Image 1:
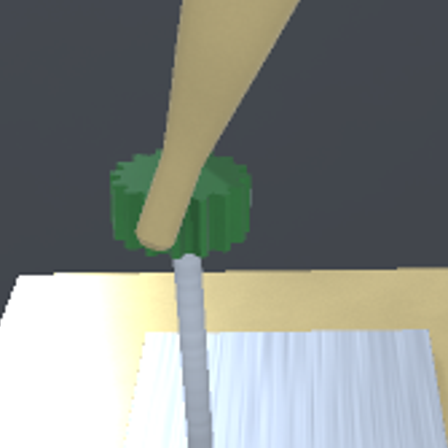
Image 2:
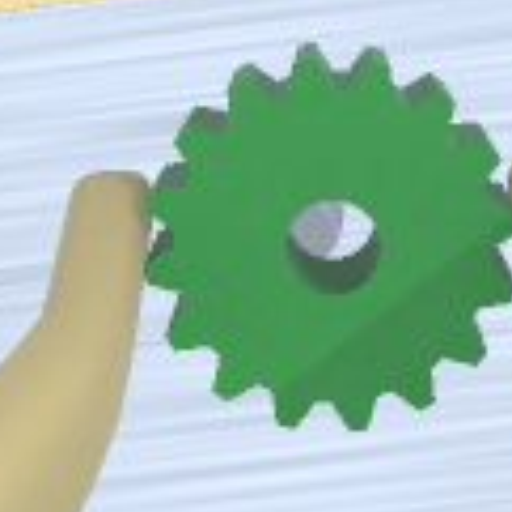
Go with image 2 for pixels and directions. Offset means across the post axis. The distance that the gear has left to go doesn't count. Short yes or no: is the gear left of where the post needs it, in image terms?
No

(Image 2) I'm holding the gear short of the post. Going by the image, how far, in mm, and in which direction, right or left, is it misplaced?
2.1 mm, right

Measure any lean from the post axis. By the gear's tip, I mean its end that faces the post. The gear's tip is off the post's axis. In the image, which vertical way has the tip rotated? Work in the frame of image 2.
Up

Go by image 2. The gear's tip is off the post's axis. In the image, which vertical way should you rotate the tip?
Down

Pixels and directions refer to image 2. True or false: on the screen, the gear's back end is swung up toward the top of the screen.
False

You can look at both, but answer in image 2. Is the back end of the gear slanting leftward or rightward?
It slants rightward.

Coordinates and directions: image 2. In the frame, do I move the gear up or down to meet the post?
down
